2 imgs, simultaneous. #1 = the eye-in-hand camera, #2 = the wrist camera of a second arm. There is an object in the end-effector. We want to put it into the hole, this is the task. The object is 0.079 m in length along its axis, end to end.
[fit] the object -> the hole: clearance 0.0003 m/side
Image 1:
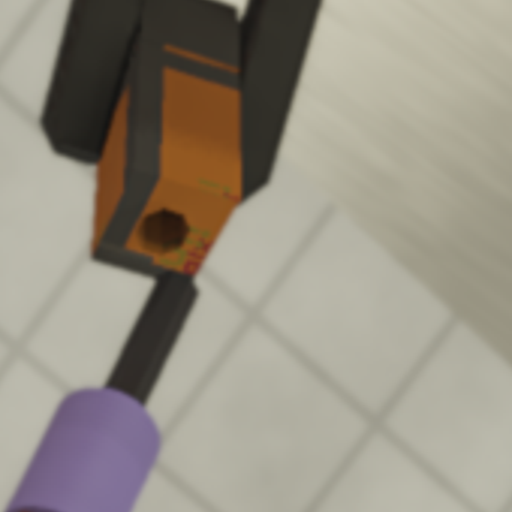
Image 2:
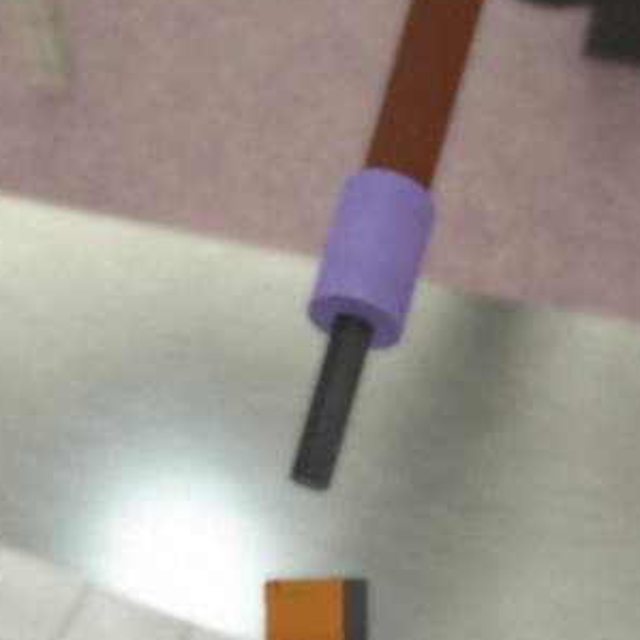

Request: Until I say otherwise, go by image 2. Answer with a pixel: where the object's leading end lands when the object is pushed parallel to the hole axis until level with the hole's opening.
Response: (310, 580)
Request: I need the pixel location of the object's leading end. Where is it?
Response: (308, 483)
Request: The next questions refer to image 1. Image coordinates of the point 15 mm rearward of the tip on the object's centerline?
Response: (100, 445)
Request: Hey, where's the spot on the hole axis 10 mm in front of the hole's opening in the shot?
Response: (159, 325)
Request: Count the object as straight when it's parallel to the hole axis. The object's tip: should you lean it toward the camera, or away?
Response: away
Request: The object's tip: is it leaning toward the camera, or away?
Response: toward
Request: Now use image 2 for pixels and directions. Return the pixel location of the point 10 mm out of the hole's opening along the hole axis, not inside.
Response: (315, 460)
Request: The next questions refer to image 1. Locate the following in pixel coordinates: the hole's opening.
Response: (162, 232)
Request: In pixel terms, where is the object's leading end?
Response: (177, 288)
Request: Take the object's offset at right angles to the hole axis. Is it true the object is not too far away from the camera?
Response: Yes
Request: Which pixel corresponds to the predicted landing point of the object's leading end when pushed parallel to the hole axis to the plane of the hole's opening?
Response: (179, 214)
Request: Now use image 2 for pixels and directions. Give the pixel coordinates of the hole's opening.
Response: (316, 579)
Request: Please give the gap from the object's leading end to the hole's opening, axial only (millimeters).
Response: 7.9 mm
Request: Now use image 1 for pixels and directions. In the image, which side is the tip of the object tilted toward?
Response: Right
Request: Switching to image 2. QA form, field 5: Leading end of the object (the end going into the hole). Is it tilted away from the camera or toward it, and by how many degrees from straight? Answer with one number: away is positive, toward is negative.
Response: -11.5°
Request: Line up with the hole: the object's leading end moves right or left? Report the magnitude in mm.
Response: Right, 0.6 mm
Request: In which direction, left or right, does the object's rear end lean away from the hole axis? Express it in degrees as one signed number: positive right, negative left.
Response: 16.7
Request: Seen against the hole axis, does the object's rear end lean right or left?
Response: Right
